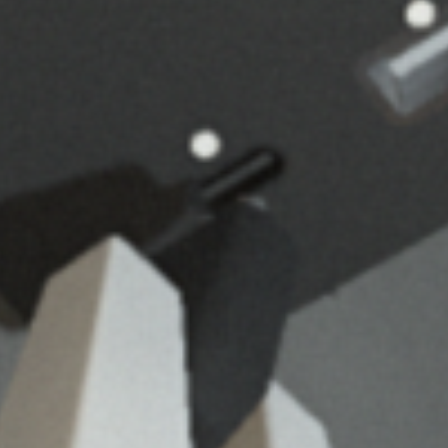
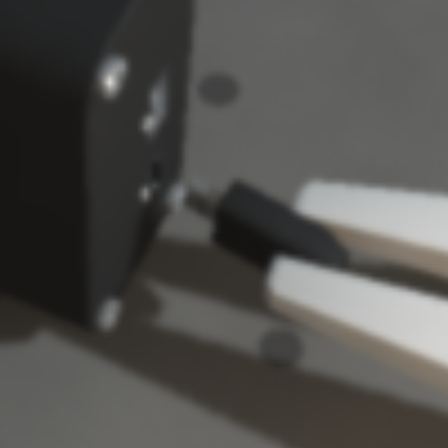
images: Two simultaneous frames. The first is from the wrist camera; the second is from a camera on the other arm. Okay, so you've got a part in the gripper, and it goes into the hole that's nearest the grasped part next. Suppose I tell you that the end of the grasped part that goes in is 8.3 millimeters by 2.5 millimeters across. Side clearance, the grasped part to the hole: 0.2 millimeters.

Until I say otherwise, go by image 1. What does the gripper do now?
Swing the part's tail end 6° to the right, pivoting on its tip. Twist it 4° clockwise, as seen from its tail end. Move the part 0.7 mm to the right and 0.5 mm toward the viewer. Then push it straight in.

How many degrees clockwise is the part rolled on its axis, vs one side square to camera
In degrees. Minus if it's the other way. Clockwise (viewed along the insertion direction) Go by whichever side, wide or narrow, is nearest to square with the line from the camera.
+35
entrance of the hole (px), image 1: (236, 181)
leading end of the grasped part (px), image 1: (222, 227)
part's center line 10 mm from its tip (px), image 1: (201, 292)
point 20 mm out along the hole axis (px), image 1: (221, 320)
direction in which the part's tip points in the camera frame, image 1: [0.18, -0.37, 0.91]
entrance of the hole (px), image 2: (154, 175)
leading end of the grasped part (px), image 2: (188, 191)
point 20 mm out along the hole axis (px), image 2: (260, 217)
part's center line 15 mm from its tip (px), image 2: (263, 232)
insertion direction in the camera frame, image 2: [-0.88, -0.40, 0.25]
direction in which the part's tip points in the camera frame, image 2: [-0.83, -0.50, 0.23]
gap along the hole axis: 6.5 mm
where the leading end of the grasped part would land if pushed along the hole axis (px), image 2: (154, 177)
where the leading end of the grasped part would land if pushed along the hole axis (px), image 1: (227, 185)
